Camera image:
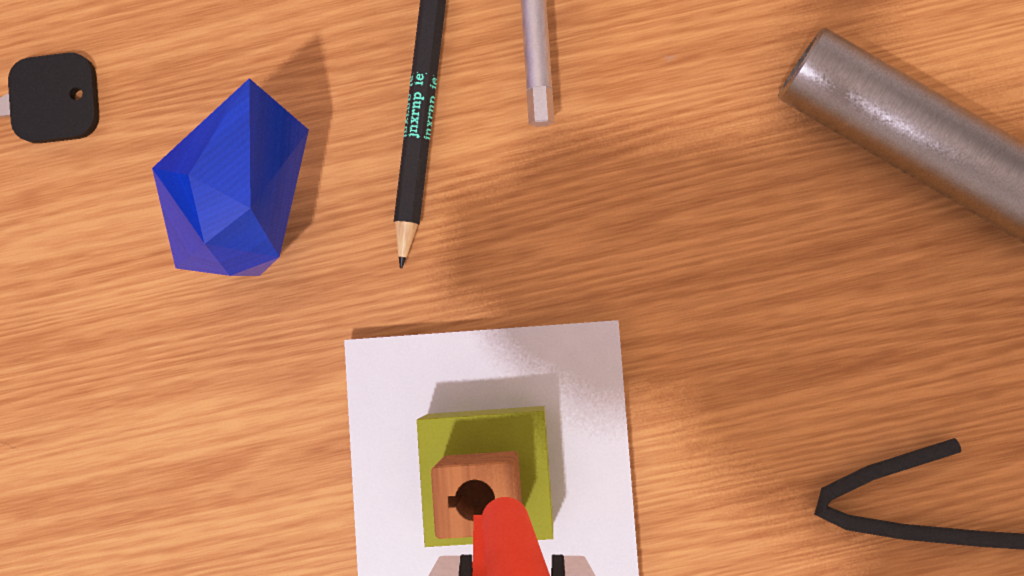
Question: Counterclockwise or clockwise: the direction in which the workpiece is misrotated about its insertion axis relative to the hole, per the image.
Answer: clockwise
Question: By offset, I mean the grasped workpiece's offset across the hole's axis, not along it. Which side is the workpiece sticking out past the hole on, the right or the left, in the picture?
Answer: right
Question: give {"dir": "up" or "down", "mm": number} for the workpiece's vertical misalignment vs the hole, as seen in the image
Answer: {"dir": "up", "mm": 1.9}
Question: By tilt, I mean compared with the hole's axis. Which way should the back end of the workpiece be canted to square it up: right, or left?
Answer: It should be canted left.
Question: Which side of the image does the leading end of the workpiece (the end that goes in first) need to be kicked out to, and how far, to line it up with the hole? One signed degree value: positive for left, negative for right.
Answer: -5°
